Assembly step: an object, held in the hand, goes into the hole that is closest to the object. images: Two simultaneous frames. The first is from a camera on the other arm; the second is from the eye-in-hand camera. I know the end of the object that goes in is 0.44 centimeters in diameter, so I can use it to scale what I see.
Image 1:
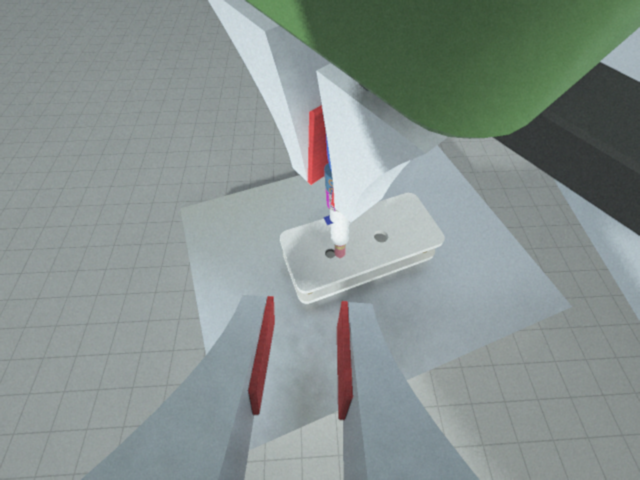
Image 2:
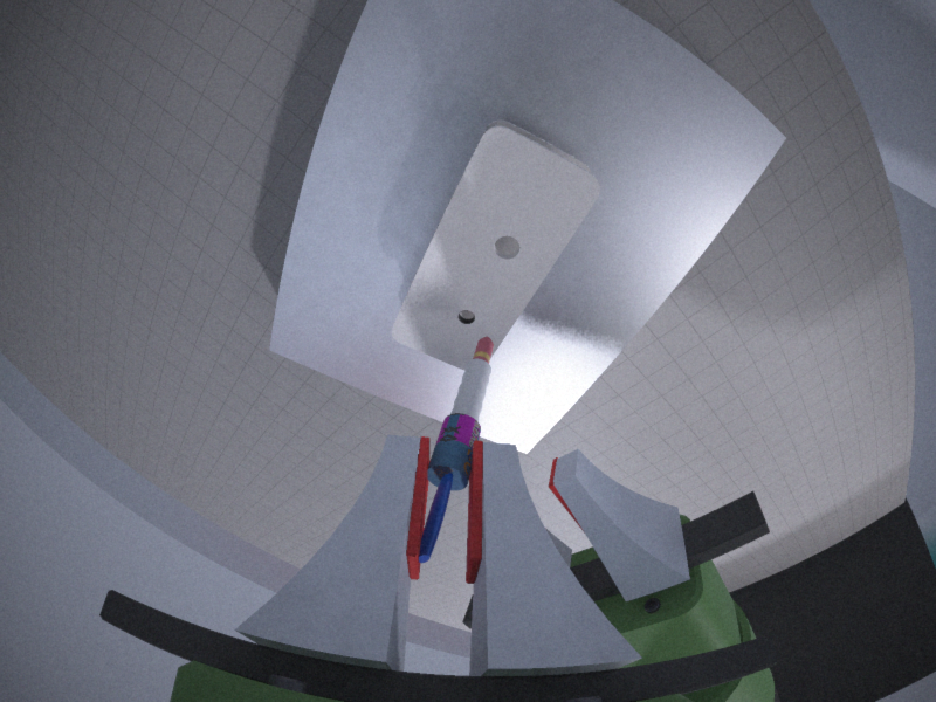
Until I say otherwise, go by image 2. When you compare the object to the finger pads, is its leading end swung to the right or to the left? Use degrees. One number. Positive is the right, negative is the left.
10
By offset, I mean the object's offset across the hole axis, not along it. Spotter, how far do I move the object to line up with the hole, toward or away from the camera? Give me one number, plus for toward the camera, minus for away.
+0.9 mm
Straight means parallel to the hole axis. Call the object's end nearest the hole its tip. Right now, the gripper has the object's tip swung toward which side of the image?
Right
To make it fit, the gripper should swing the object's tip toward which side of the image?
Left
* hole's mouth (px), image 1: (330, 253)
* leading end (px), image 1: (340, 256)
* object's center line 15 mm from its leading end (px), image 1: (339, 234)
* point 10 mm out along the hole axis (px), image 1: (331, 241)
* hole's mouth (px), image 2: (466, 317)
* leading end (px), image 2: (487, 339)
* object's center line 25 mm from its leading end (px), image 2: (468, 403)
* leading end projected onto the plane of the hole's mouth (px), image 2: (488, 323)
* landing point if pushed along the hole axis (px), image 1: (338, 264)
